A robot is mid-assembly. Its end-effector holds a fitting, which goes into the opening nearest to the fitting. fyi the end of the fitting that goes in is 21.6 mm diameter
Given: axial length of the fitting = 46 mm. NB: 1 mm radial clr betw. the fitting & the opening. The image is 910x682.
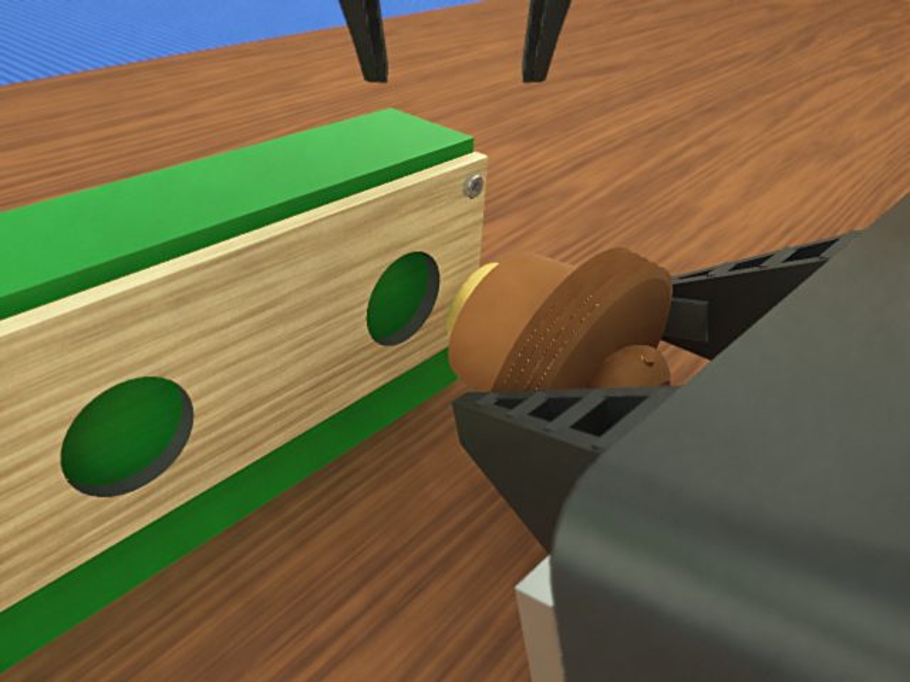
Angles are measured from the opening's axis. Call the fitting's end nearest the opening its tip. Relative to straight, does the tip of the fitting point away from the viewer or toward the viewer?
toward

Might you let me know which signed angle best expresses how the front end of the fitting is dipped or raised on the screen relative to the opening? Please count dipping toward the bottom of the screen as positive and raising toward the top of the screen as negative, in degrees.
-5°

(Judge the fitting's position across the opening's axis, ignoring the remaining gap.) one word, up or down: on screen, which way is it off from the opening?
up

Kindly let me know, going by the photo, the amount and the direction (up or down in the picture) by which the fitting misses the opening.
Up, 7 mm

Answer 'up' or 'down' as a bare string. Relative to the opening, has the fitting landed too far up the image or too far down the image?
up

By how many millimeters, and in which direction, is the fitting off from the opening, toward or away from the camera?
9 mm away from the camera
